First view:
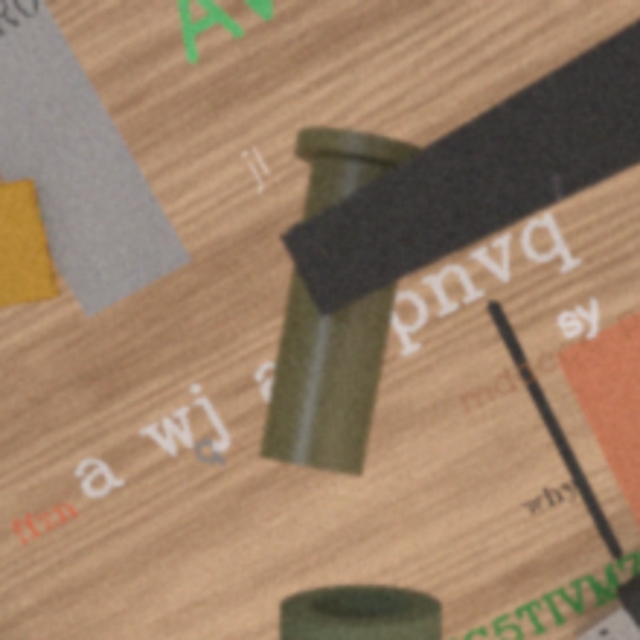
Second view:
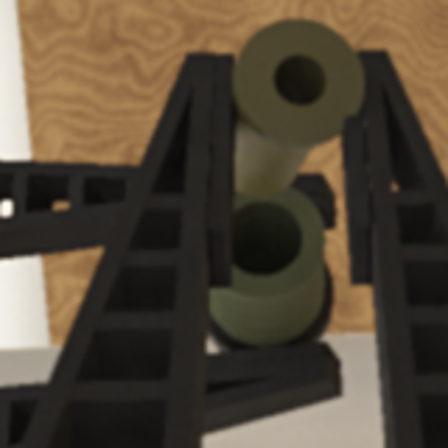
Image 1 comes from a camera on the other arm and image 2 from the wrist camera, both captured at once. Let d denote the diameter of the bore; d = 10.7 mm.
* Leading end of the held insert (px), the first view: (310, 466)
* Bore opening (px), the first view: (360, 604)
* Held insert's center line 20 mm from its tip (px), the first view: (347, 263)
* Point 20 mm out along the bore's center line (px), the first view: (360, 407)
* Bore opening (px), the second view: (262, 238)
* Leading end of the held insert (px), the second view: (258, 156)
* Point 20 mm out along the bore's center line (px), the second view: (258, 172)
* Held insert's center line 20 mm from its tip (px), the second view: (283, 110)
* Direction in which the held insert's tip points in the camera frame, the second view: [-0.18, 0.32, 0.93]
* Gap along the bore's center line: 14 mm
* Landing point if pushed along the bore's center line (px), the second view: (261, 203)
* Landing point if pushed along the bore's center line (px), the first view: (311, 605)

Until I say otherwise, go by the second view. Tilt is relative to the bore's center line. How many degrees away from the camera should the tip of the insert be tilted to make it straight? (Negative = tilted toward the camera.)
-11°

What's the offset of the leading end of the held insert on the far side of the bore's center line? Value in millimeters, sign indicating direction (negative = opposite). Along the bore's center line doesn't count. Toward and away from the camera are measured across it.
5

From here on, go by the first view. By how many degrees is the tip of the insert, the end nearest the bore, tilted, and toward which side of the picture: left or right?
11° to the left

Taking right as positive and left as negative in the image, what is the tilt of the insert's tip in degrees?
-11°
